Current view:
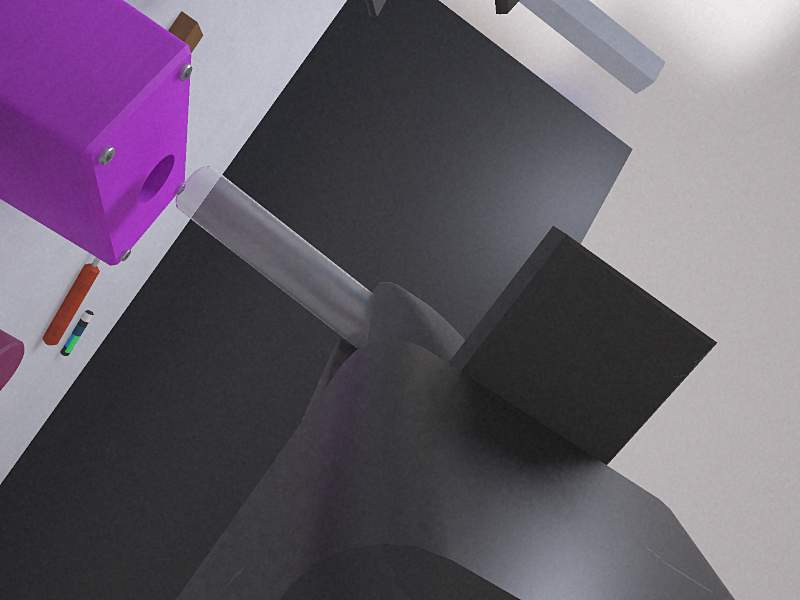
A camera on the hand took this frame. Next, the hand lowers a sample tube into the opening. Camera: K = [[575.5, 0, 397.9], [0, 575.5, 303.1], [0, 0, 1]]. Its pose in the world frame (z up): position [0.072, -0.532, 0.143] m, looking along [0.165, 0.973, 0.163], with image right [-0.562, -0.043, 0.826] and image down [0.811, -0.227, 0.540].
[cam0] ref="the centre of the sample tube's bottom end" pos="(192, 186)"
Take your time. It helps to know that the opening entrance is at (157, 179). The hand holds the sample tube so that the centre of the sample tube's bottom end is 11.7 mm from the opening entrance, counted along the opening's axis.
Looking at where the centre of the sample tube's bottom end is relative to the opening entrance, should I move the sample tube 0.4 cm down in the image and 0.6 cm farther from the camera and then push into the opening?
No. Tilt the sample tube's rear end 5° up in the image and 6° farther from the camera, pivoting on its tip. Then make that move, and push it straight in.

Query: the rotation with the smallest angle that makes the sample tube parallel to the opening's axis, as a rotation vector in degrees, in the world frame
[-7, -4, 0]

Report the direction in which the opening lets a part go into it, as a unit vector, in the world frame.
[0.00, 0.00, -1.00]

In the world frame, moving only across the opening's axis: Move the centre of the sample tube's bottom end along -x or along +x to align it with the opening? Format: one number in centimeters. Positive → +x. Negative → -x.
0.5

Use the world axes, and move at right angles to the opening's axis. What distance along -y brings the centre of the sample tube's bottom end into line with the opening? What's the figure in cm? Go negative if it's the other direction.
-0.5

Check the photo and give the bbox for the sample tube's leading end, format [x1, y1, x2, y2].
[175, 166, 209, 205]

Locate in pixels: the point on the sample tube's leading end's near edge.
(185, 180)

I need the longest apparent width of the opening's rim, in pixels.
58 px

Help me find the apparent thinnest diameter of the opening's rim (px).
17 px

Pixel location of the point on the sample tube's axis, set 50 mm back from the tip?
(314, 281)

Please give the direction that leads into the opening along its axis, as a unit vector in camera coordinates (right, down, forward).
[-0.83, -0.54, -0.16]

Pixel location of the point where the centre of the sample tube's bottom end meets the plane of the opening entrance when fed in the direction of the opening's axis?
(160, 165)
